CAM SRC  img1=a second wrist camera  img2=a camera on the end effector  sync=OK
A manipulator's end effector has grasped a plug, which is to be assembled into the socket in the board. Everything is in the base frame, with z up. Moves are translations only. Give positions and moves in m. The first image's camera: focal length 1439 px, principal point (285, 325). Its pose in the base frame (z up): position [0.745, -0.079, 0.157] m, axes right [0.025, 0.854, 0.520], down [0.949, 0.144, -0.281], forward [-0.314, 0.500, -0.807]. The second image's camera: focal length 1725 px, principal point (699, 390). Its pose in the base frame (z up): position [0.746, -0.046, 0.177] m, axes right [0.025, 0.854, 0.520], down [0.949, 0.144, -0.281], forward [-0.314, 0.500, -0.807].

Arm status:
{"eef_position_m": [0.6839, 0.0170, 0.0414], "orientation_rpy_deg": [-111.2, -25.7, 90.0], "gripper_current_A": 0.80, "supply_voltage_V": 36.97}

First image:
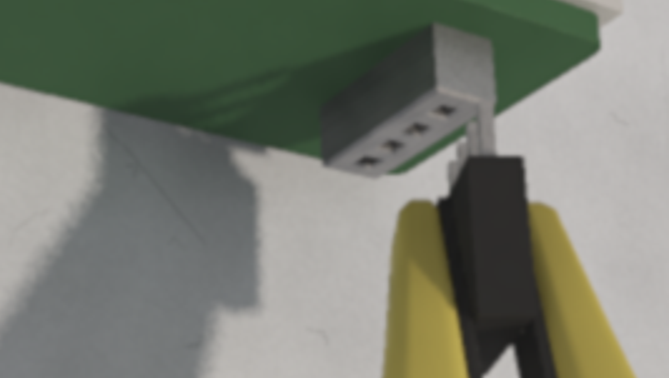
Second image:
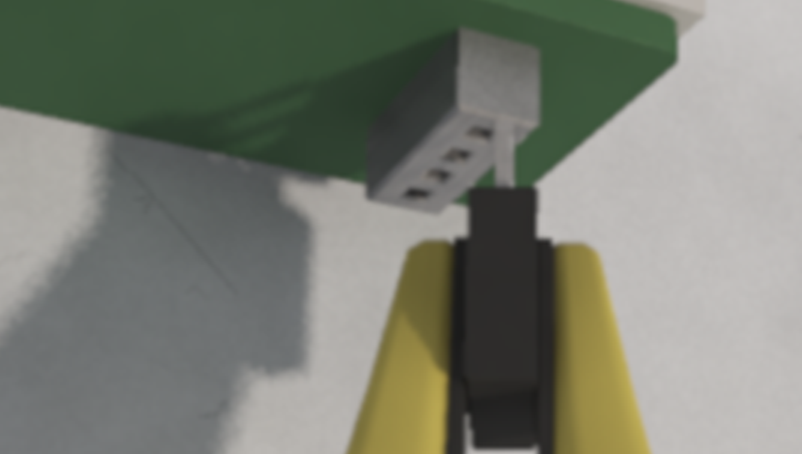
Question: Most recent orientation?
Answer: [-111.2, -25.7, 90.0]

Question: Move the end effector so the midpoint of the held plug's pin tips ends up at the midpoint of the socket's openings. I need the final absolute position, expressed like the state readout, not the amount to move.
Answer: [0.6807, 0.0153, 0.0319]

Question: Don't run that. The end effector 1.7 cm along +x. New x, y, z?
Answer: [0.7009, 0.0170, 0.0414]
